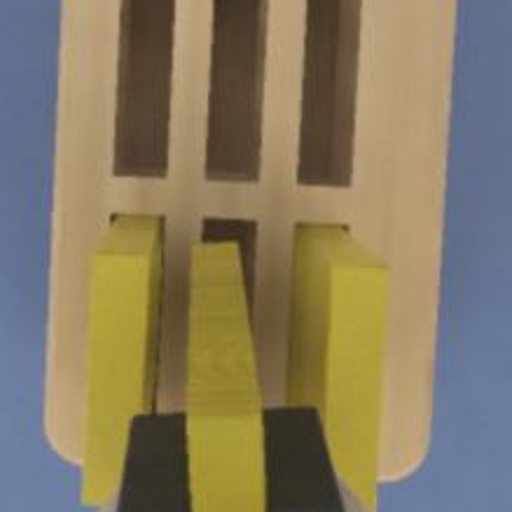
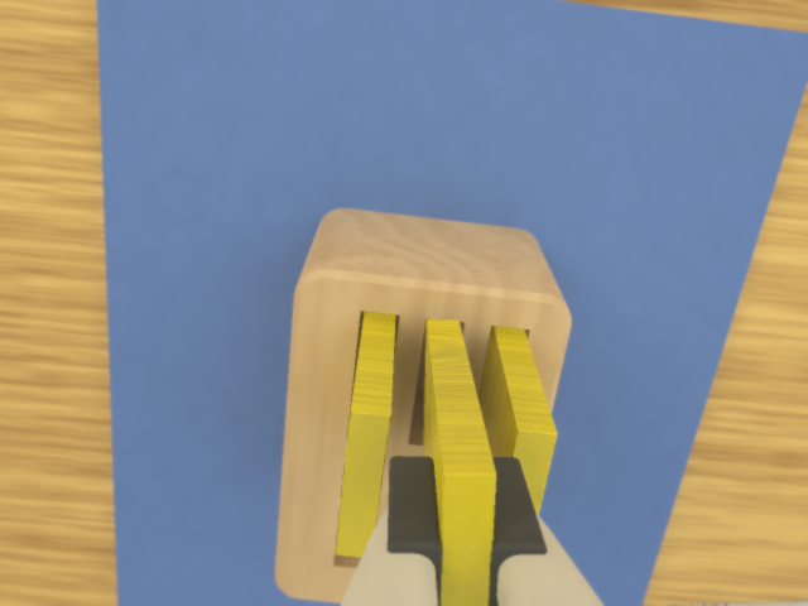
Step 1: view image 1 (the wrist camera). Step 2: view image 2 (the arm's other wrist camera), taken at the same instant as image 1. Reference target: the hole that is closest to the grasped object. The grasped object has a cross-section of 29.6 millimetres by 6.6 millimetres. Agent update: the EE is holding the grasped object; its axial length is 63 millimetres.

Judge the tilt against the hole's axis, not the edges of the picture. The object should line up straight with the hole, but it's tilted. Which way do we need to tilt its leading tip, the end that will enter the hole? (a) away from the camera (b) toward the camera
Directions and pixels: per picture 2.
b
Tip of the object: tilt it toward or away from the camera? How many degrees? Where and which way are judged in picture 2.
Toward, 7°
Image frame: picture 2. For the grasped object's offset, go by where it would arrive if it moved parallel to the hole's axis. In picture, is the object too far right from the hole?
Yes
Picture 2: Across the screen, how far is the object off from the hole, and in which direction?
1.1 mm to the right
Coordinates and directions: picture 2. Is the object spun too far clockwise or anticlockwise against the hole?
anticlockwise
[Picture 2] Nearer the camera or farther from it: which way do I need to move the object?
Farther from it.
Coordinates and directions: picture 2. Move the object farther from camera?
Yes
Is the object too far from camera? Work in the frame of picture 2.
No
